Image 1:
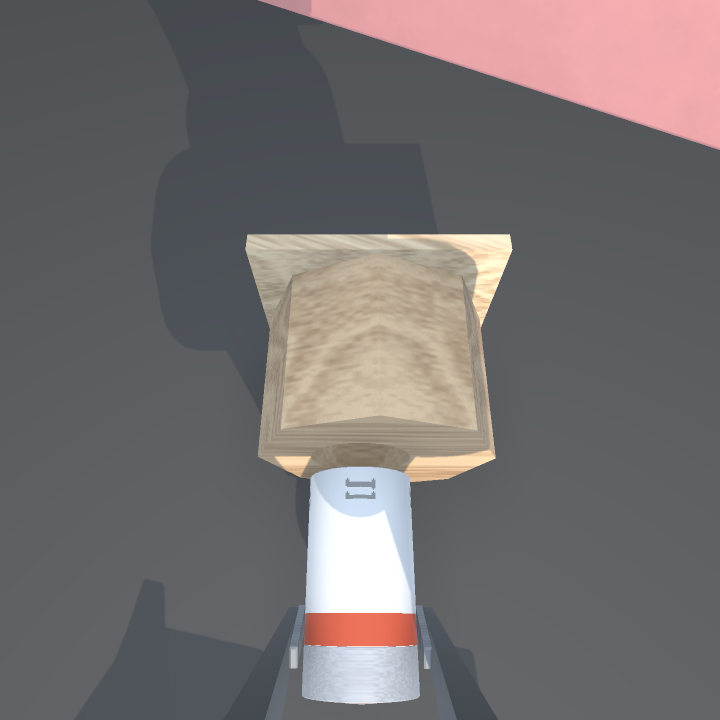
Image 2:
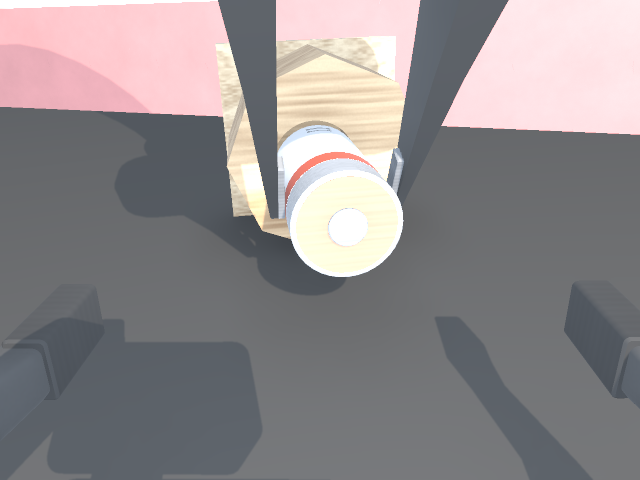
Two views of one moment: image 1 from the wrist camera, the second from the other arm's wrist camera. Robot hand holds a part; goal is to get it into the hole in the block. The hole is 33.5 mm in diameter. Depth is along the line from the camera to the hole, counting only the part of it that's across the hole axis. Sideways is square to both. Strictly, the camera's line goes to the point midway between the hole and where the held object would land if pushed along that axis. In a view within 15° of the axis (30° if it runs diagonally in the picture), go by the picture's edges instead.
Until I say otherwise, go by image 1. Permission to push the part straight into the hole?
Yes. It's lined up and straight, so push it straight in.
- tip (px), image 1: (360, 478)
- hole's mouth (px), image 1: (360, 458)
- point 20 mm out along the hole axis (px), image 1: (360, 518)
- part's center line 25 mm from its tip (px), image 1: (360, 558)
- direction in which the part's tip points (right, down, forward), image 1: [0.00, -0.89, 0.45]
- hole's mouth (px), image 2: (314, 162)
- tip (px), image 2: (317, 167)
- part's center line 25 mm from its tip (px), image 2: (327, 187)
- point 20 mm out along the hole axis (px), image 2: (322, 177)
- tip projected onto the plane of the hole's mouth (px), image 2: (314, 162)
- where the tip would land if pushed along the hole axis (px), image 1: (360, 458)
